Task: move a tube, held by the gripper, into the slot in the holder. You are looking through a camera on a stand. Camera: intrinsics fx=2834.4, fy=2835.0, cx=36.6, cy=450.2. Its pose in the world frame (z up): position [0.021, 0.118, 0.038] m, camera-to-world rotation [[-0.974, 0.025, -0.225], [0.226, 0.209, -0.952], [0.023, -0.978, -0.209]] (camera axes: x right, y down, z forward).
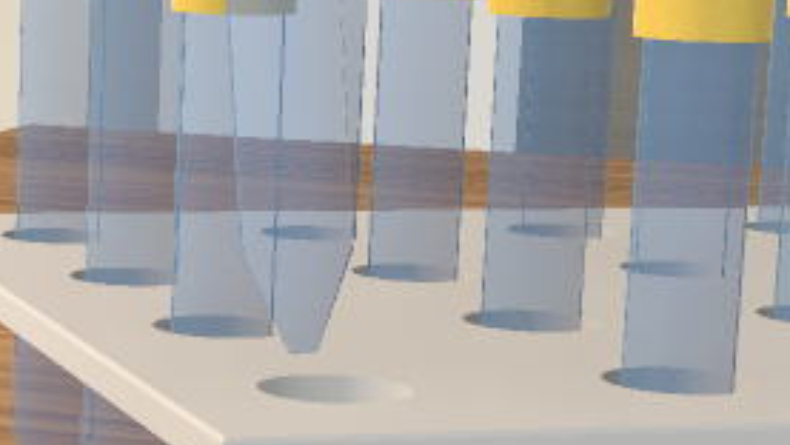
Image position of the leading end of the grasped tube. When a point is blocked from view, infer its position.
(303, 351)

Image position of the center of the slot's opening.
(334, 388)

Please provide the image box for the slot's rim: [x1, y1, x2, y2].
[256, 374, 412, 403]

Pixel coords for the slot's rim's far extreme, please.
(334, 374)

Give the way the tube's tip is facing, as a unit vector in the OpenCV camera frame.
[0.06, 0.99, 0.09]

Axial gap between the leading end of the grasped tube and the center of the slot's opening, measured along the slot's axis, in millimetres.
2 mm

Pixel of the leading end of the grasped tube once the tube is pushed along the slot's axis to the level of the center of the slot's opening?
(302, 379)

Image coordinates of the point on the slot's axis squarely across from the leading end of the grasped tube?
(335, 361)

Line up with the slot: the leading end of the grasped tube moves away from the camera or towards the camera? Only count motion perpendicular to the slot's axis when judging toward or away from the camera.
Towards

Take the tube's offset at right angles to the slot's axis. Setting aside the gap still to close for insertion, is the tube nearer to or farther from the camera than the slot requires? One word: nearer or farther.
farther

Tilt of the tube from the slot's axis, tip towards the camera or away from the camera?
Towards

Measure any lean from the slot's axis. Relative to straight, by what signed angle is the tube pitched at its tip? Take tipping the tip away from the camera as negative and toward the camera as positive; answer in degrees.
+6°

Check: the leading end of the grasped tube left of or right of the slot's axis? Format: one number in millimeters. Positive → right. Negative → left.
-3

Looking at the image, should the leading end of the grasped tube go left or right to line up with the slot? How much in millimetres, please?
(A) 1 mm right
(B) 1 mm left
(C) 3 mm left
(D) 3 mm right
D

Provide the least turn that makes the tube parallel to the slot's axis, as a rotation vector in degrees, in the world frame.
[-8, -3, 0]

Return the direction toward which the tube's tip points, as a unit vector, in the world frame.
[-0.06, 0.14, -0.99]

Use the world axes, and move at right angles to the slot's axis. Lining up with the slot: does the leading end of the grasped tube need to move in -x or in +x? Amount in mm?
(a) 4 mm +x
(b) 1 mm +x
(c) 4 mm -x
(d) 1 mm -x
d

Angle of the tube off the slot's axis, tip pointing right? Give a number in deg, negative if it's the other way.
6

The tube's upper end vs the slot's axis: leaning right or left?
Left

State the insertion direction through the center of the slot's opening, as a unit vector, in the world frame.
[0.00, 0.00, -1.00]

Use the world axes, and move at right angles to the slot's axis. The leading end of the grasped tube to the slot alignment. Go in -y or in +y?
+y
